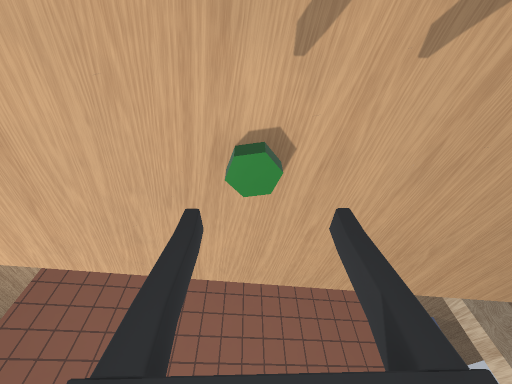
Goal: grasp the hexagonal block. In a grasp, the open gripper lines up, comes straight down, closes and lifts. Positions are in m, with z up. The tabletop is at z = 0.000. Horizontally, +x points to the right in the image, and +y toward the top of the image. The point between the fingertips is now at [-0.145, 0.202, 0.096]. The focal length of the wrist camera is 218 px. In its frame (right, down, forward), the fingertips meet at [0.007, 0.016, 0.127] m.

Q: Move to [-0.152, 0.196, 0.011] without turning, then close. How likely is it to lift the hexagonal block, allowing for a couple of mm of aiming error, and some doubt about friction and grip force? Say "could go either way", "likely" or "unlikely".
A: could go either way

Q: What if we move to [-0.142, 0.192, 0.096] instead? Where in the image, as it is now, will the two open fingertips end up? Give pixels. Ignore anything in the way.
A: [209, 231] and [333, 230]

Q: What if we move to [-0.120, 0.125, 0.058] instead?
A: [248, 244] and [328, 243]

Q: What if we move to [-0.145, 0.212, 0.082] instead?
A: [204, 190] and [330, 190]

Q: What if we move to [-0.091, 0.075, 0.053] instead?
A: [275, 267] and [343, 266]

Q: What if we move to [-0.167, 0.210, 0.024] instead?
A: [187, 146] and [282, 147]

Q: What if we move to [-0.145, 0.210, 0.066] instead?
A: [207, 177] and [322, 177]

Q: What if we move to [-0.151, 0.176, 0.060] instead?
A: [207, 207] and [304, 207]
